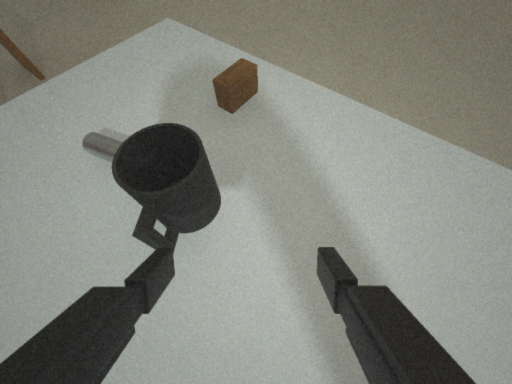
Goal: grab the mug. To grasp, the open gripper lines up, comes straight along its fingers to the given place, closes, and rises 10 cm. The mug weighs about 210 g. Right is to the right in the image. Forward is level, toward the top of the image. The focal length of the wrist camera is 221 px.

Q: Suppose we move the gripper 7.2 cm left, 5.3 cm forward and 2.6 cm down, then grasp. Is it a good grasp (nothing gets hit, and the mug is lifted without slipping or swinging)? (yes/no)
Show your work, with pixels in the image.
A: Open fingertips: (110, 202) and (212, 201)
Their height above the table: 7.7 cm
Way in: clear.
The fingers overlap it by 1.0 cm from their tips.
Width at the pads: 1.1 cm
Once gripped, the pads press on it head-on.
Weight: about 210 g
Center of mass: (177, 191)
The pads can hold that.
Answer: yes
